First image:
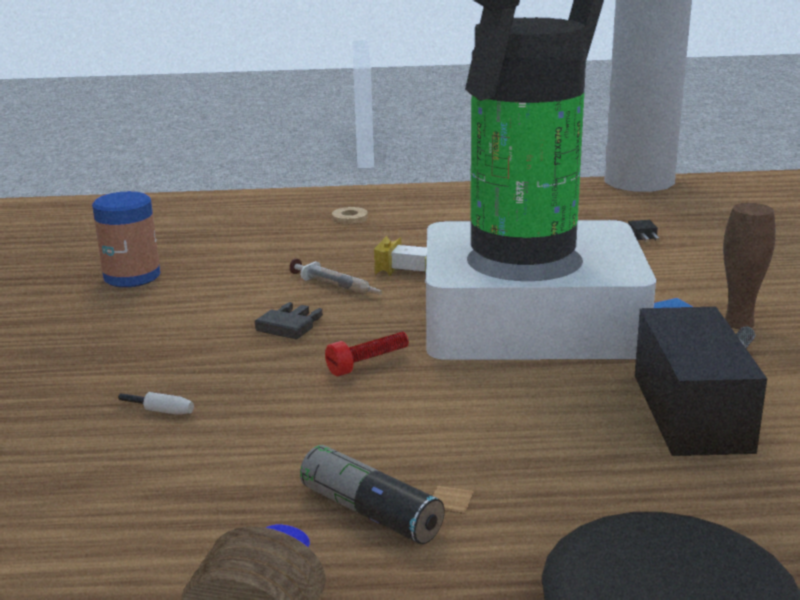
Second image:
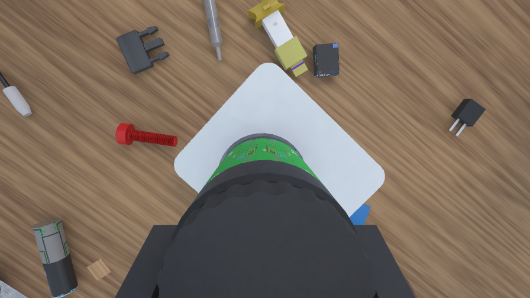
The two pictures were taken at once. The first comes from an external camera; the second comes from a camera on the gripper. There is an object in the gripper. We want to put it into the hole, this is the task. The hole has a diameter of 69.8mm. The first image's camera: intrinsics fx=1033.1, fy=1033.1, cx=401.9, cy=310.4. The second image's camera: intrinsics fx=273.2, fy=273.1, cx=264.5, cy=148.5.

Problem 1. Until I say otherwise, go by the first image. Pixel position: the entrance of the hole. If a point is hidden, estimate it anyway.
(524, 259)
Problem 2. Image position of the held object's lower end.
(522, 246)
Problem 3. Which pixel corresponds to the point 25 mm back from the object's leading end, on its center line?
(524, 207)
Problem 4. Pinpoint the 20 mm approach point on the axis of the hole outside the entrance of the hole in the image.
(525, 227)
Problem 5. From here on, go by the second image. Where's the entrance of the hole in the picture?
(262, 178)
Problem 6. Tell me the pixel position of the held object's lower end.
(262, 178)
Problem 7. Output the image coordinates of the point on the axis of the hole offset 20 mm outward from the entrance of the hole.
(262, 185)
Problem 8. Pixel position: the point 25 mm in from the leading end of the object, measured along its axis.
(262, 187)
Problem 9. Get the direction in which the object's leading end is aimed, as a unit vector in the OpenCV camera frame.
[-0.02, -0.15, 0.99]
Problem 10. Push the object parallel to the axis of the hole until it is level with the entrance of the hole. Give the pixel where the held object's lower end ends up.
(262, 175)
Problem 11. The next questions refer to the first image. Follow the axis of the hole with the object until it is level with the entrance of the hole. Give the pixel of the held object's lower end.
(522, 258)
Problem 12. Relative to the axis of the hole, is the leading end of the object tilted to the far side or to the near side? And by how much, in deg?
near side, 0.1°
